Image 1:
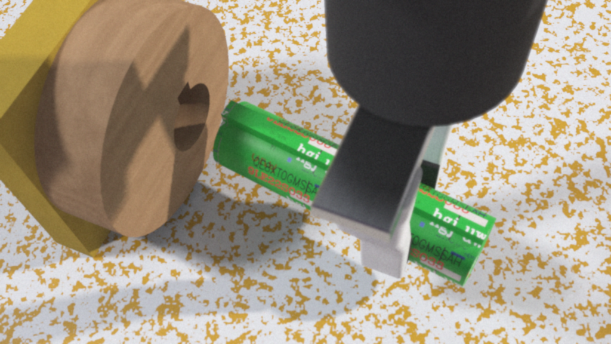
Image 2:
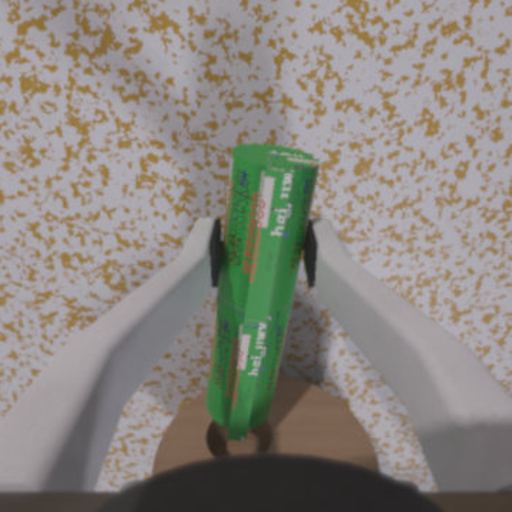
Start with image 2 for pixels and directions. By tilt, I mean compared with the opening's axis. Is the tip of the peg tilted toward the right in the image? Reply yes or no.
no
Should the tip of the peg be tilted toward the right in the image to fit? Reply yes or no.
yes
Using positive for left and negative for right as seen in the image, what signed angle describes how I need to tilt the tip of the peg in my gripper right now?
-8°
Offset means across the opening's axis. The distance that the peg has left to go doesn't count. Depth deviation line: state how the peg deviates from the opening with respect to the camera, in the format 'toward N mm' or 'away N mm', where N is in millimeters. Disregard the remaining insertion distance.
away 1.5 mm
